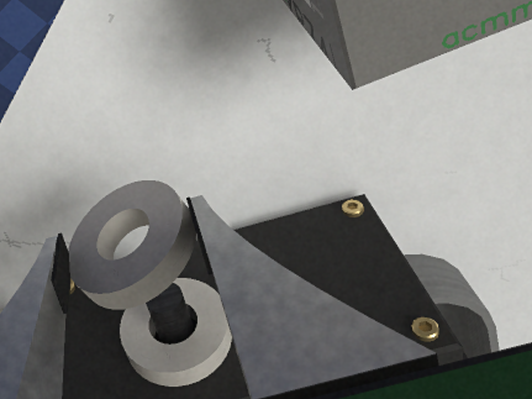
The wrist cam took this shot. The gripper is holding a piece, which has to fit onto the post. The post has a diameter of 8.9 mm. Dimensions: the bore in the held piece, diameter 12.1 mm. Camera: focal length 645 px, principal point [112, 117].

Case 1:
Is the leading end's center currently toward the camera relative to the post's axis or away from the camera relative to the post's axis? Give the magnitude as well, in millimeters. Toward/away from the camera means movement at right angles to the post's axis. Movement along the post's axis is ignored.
Toward, 8 mm

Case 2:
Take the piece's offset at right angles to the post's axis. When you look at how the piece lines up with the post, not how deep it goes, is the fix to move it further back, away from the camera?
Yes

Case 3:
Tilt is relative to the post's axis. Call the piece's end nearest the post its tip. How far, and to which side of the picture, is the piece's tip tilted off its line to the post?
17° to the right

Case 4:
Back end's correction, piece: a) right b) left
a
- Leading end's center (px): [138, 250]
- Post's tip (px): [163, 296]
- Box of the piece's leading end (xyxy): [83, 197, 196, 310]
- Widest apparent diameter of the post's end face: 38 px
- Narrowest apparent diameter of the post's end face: 30 px
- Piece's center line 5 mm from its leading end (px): [125, 236]
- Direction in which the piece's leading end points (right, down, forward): [0.54, 0.67, 0.51]
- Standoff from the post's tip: 25 mm
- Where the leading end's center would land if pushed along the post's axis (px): [166, 325]
